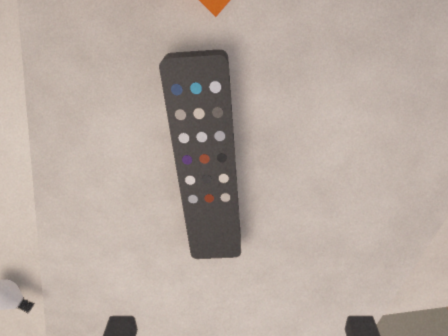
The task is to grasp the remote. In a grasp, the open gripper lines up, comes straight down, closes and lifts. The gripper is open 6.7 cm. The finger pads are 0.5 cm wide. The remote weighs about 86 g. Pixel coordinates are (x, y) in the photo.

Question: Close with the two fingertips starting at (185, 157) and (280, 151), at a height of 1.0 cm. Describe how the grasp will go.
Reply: A finger hits the remote on the way in.
